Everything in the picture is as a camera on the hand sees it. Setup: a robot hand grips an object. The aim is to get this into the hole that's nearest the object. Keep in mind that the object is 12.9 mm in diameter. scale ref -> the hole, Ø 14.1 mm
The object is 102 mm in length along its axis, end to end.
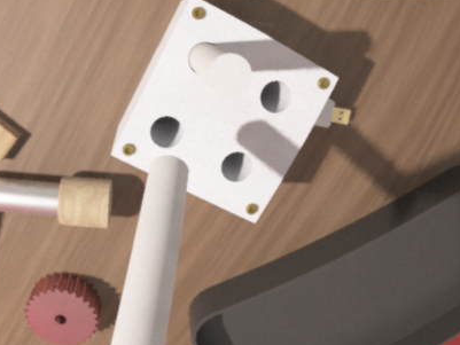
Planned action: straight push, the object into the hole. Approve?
Not yet. Tilt the object's back end 8° to the right and 28° toward the top of the picture, pivoting on its tip. Move the object 0.8 mm to the right and 0.9 mm toward the top of the picture. Then guide it straight in.
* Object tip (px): (169, 167)
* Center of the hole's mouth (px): (166, 132)
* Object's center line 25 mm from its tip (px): (159, 229)
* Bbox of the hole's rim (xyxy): [149, 115, 183, 148]
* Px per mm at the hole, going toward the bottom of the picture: 2.3
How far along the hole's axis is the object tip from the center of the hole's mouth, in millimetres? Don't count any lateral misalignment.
Hard to tell from nearly end-on: about 31 to 50 mm. A look from the side would help.
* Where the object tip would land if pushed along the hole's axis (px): (164, 134)
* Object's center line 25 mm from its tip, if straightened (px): (174, 197)
